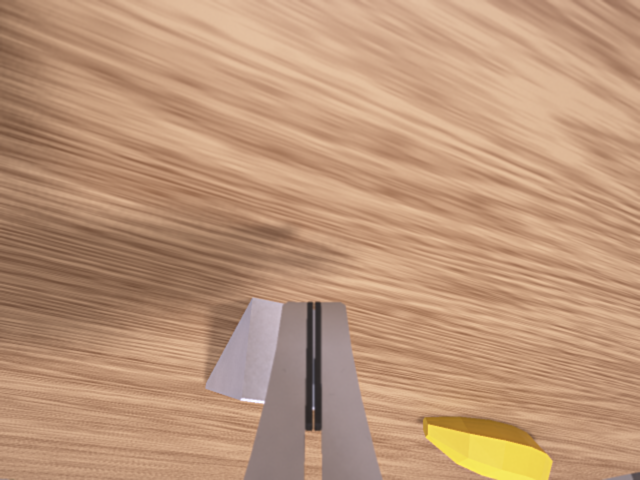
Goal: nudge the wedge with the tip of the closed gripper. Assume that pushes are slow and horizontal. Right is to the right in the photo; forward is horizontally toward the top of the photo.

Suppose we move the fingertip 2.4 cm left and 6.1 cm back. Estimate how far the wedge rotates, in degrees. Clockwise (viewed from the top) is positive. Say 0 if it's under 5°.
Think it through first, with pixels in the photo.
The push goes from [314, 305] to [249, 391].
In the photo, it goes mostly down.
The center of mass is at [267, 369]. Projected to the push's height, it's at [264, 410].
The push's line passes left of the center of mass.
Pushing down, left of the center of mass, turns it counterclockwise.
Answer: -12
